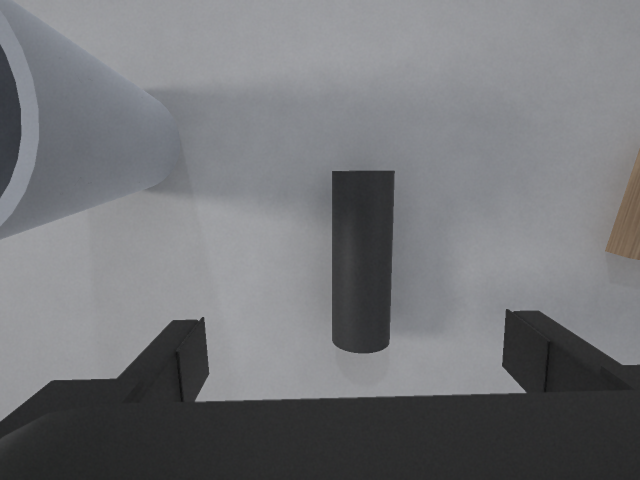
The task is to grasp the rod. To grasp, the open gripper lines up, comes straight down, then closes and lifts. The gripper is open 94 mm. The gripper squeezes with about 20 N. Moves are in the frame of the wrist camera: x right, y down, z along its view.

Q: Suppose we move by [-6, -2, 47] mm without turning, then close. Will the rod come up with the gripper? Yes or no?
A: No

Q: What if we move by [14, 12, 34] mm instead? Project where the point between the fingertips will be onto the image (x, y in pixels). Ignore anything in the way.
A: [380, 349]

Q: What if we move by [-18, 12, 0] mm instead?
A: [299, 380]
